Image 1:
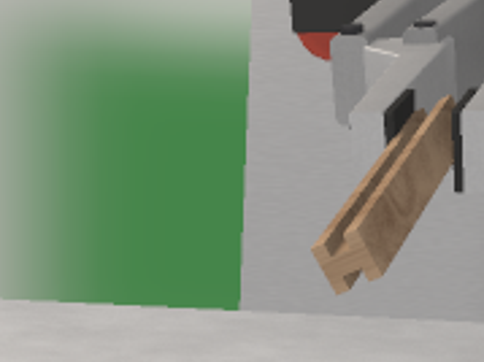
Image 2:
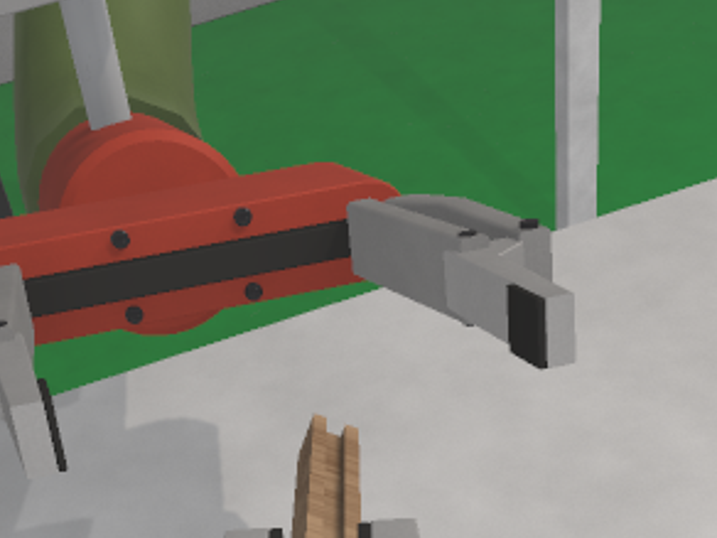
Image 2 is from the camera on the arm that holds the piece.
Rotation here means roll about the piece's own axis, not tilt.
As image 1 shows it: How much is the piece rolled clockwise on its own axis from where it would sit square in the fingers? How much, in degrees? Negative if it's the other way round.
-24
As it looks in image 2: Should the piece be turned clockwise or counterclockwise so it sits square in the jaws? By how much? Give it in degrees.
counterclockwise, 24 degrees
